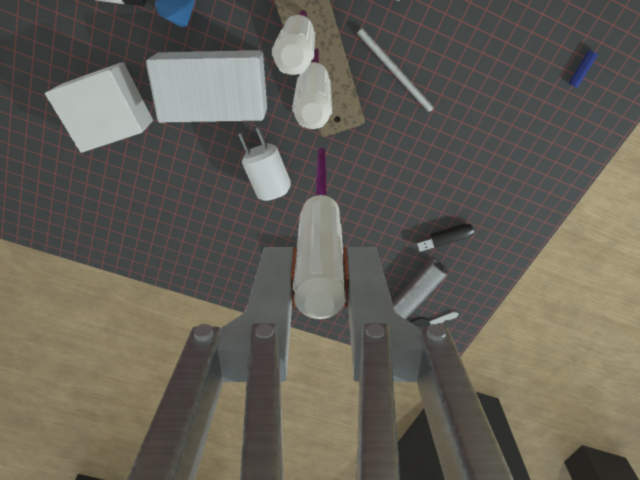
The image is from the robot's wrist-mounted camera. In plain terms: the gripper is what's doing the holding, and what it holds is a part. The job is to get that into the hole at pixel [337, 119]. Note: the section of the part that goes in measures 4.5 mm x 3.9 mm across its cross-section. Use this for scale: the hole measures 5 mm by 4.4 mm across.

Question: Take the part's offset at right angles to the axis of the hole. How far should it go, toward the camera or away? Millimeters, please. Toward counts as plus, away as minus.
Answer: -7.1 mm
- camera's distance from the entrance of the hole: 32.9 cm
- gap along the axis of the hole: 75.4 mm
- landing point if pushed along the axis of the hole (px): [321, 109]
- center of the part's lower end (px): [321, 151]
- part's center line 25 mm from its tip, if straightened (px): [321, 170]
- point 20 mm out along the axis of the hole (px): [338, 129]
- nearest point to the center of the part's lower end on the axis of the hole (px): [341, 163]
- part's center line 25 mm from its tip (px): [321, 168]
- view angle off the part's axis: 18°
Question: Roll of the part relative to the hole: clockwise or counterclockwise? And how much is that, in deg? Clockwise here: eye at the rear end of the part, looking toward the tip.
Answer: Hard to tell from this view: somewhere between 29° clockwise and 6° counterclockwise. A closer look or another angle would help.
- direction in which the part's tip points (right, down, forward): [0.01, -0.48, 0.88]
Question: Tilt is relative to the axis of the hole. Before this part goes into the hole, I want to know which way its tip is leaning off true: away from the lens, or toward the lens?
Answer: Away from the lens
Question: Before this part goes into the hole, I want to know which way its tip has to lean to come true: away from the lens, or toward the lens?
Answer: Toward the lens
